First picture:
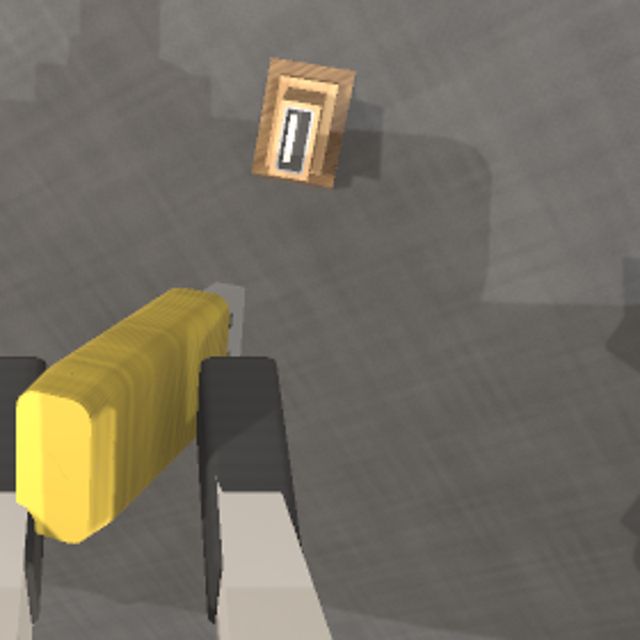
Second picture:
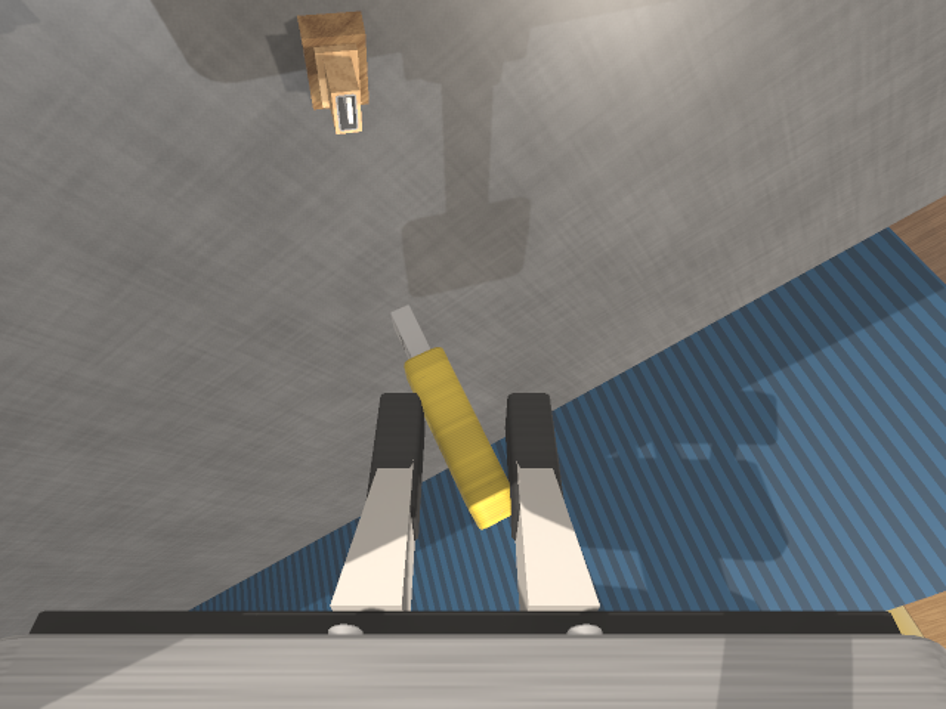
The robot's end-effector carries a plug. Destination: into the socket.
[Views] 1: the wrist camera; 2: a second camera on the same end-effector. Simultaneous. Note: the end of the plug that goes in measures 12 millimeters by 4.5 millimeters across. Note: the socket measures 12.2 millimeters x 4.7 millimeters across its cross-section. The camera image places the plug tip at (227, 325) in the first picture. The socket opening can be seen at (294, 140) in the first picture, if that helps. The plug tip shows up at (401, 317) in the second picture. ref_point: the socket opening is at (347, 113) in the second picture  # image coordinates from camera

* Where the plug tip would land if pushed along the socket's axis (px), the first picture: (286, 184)
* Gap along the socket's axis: 71.1 mm

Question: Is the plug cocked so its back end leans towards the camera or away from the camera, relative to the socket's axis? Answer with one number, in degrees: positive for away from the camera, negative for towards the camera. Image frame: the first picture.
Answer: -1

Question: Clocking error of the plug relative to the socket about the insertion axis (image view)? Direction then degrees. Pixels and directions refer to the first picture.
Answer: CCW 6 deg
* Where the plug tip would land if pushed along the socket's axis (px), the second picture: (344, 87)
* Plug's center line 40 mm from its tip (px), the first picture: (95, 433)
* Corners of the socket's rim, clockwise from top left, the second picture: (337, 97), (354, 95), (356, 128), (340, 130)
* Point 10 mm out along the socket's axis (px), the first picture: (288, 153)

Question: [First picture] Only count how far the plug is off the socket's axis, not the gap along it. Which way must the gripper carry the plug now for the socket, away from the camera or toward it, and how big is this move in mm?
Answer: Toward the camera, 8.8 mm.
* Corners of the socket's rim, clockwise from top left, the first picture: (287, 108), (311, 112), (300, 172), (277, 168)

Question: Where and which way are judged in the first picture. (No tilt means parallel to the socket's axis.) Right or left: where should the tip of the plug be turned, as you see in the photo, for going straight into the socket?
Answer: left

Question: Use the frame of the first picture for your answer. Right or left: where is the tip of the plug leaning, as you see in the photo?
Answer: right
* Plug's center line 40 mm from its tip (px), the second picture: (479, 479)
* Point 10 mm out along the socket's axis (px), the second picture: (353, 140)
